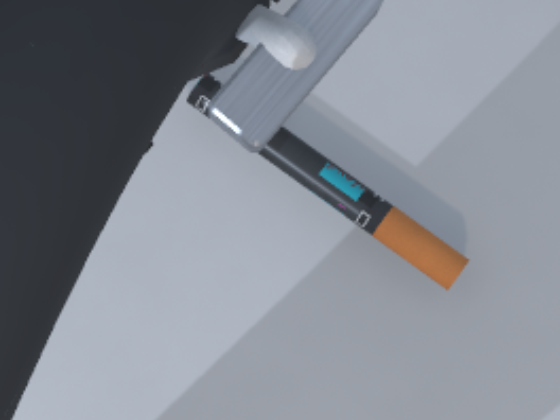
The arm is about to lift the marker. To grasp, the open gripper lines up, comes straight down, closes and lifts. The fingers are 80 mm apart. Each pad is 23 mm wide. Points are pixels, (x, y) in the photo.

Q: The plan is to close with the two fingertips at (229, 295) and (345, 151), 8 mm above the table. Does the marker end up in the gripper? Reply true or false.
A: true
